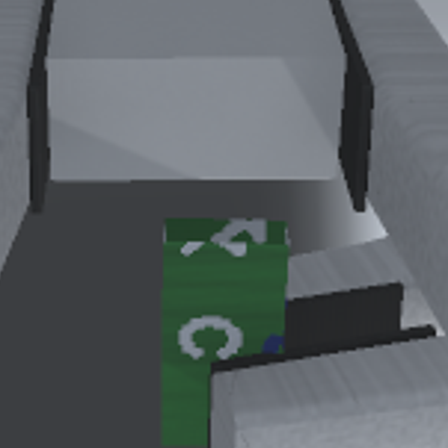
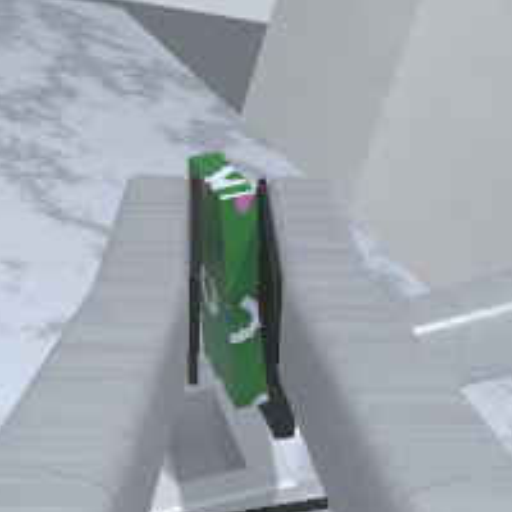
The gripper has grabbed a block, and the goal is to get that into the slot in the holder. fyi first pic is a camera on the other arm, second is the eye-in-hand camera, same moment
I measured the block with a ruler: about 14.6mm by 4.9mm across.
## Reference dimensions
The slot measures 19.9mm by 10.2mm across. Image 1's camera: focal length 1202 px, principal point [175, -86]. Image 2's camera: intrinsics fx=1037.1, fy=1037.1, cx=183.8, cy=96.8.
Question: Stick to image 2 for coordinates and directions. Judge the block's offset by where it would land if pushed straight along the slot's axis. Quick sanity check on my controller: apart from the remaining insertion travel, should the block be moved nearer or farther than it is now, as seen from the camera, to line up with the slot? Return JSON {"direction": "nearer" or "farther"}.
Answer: {"direction": "farther"}

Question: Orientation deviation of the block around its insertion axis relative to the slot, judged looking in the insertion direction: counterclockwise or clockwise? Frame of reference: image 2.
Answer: counterclockwise

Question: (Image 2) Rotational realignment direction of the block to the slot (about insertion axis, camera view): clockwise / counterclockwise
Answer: clockwise

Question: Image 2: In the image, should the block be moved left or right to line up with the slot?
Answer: Left

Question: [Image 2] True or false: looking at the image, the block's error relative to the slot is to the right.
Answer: True

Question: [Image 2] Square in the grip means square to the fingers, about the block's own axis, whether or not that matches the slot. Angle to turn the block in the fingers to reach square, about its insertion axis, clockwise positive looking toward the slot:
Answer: +17°

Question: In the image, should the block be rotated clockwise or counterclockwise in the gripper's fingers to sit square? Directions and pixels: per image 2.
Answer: clockwise

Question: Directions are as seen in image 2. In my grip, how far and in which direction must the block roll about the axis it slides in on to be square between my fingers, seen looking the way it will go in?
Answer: 17° clockwise
